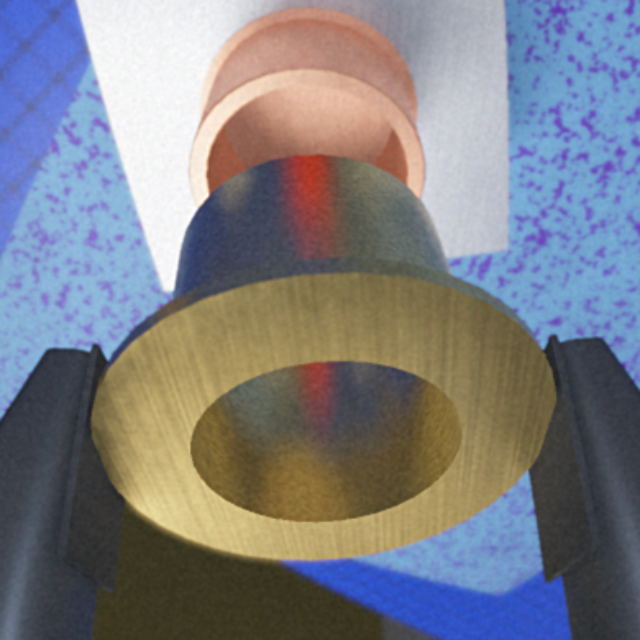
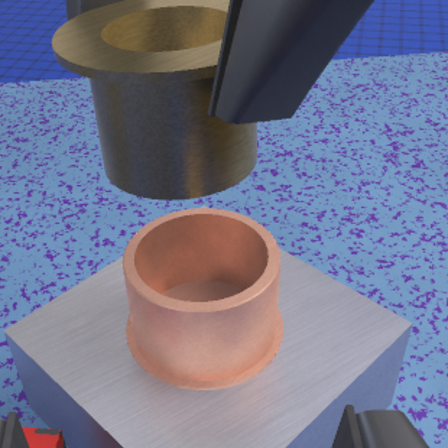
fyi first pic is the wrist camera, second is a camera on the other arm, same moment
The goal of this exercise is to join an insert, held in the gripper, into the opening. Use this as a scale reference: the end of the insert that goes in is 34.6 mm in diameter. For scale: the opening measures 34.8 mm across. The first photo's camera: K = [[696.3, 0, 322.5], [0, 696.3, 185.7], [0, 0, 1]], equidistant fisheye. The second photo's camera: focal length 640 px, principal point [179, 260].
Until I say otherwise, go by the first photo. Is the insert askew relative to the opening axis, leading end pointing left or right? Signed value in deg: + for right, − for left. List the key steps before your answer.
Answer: Leading end at [310, 270]
20 mm back along its center line: [321, 383]
If it were straight, that would be at [310, 381]
The difference has a component of 11.0 px right
At about 9.22 px/mm, that's 11.0 / 9.22 = 1.2 mm
Its tail end leans asin(1.2 / 20) = 3° that way, so its leading end points left
Final answer: -3
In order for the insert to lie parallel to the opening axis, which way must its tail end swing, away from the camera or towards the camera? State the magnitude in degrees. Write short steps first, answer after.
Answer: If it were straight, the insert would be seen about 38° from end-on
It's seen about 39° from end-on
Its tail end leans 39 - 38 = 1° away from the camera, so its leading end points towards the camera
Final answer: 1 deg towards
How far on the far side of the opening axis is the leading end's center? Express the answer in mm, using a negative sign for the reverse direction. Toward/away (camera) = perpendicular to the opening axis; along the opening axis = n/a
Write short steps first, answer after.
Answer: The first photo: leading end at [310, 270], opening at [306, 179]
The second photo: leading end at [180, 159], opening at [200, 254]
Let g be the gap along the axis, d the offset away from the first photo's camera, and s the offset to the right in the first photo
s ≈ 0.7 mm
In the first photo it looks 11.8 mm out along the axis: 0.5 g + 0.86 d - 0.01 s = 11.8
In the second photo it looks 21.8 mm out along the axis: 0.76 g + 0.37 d + 0.54 s = 21.8
Solving: g = 30.0 mm, d = -3.7 mm
Final answer: -3.7
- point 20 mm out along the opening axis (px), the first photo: [305, 248]
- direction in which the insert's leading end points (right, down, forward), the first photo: [-0.07, -0.53, 0.85]
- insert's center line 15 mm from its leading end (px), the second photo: [175, 96]
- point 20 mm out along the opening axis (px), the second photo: [198, 191]
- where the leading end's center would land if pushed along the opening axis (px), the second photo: [186, 259]
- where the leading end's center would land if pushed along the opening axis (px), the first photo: [311, 159]
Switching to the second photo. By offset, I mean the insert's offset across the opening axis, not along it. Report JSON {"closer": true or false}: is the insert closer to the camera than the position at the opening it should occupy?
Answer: {"closer": true}
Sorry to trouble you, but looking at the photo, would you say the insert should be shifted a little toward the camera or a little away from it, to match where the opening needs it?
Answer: away
